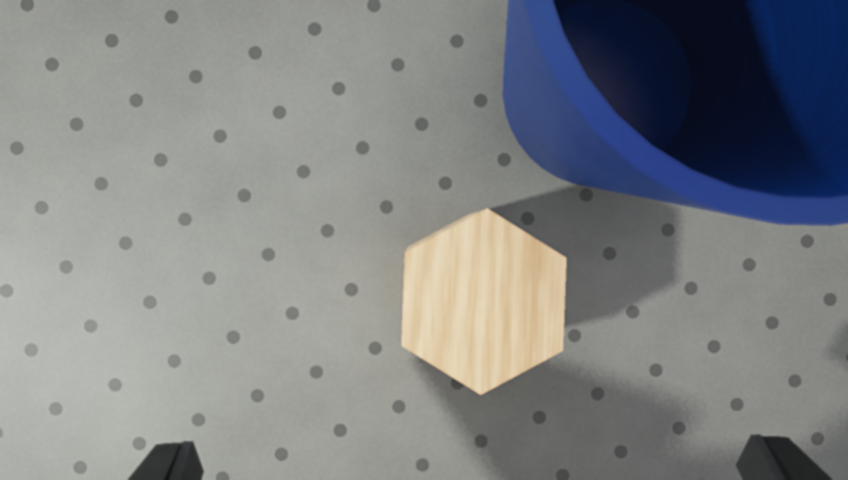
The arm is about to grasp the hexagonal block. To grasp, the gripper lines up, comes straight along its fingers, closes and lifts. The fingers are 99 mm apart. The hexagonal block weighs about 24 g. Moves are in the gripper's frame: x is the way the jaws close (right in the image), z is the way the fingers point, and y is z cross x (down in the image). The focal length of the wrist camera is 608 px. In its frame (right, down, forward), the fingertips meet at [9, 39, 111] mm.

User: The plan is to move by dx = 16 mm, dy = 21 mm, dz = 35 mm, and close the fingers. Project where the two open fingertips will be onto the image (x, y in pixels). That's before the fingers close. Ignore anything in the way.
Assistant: [320, 382] and [717, 378]

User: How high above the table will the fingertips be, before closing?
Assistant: 14 mm

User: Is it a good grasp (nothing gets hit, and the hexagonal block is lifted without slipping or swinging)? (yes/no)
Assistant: no
